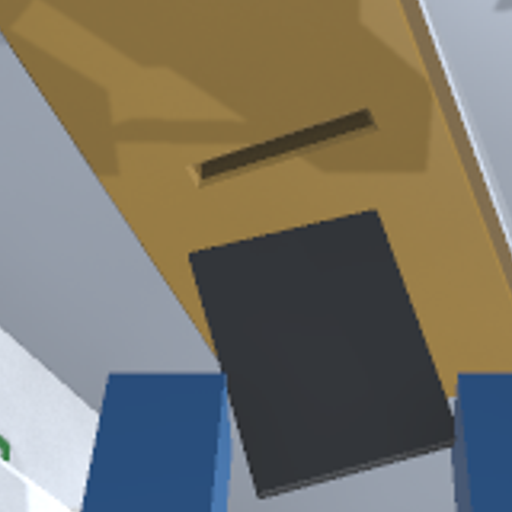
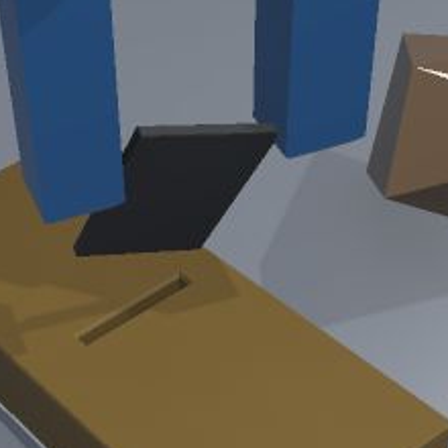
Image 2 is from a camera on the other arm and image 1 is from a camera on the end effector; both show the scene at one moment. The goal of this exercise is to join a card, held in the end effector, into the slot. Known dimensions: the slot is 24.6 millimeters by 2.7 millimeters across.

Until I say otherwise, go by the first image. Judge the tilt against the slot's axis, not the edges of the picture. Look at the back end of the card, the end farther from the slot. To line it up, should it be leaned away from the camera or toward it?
Toward it
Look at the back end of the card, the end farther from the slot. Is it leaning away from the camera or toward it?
Away
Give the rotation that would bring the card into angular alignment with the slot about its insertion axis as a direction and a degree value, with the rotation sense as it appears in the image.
anticlockwise 20.8 deg
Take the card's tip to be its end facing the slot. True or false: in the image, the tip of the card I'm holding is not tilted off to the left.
False
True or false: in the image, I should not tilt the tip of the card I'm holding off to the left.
True
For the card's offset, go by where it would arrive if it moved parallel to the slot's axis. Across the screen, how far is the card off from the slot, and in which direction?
0.7 mm to the right
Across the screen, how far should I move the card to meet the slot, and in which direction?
0.7 mm to the left
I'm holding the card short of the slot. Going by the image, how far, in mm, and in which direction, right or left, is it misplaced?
0.7 mm, right
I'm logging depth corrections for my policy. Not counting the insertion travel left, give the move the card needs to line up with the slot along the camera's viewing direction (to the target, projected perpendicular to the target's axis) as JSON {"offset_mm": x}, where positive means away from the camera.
{"offset_mm": -1.4}
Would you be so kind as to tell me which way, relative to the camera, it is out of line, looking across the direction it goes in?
Away from the camera
